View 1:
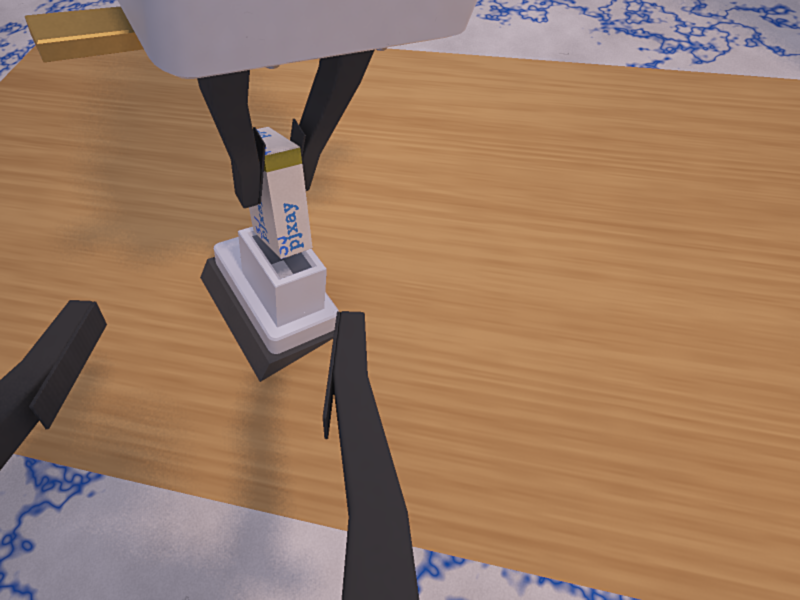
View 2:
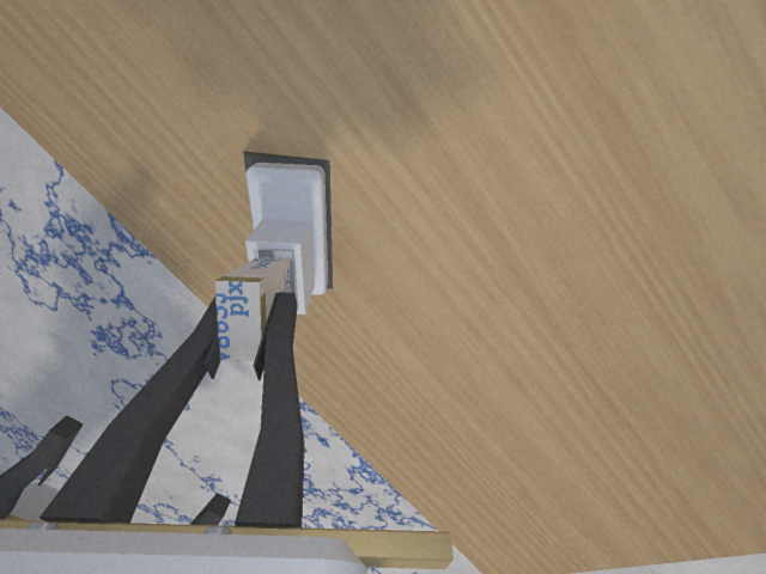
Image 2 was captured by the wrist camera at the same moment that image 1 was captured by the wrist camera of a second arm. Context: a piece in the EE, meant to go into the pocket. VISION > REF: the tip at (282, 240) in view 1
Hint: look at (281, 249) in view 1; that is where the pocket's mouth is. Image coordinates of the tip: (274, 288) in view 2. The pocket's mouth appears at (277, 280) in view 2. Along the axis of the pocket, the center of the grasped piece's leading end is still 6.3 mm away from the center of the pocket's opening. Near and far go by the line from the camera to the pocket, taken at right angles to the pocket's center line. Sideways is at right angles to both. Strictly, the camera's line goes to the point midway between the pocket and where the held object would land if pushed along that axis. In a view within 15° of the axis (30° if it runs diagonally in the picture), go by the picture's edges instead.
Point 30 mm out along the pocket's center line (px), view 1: (280, 196)
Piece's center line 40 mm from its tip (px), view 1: (268, 152)
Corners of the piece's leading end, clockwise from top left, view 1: (255, 232), (283, 223), (311, 248), (281, 258)
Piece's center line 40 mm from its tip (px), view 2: (243, 317)
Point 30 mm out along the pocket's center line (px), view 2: (258, 316)
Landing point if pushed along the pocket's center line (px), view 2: (277, 282)
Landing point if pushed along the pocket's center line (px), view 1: (282, 250)
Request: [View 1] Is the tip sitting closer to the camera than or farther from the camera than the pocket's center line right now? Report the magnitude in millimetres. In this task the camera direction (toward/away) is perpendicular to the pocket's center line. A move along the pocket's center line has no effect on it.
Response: Closer, 0.9 mm
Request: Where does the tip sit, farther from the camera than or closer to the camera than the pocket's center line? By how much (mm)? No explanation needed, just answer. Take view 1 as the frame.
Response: Closer, 0.9 mm
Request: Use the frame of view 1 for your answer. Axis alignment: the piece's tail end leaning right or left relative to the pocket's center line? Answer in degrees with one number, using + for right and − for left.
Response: -6
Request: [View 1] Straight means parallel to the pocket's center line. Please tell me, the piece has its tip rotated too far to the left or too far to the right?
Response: Too far to the right.
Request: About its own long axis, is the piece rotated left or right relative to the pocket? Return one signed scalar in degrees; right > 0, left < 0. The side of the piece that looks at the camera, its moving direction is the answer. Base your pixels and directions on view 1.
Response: 0
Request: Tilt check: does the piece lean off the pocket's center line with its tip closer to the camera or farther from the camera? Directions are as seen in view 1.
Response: Closer
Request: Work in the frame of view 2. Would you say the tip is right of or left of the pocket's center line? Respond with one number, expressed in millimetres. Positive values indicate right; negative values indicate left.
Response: 0.5
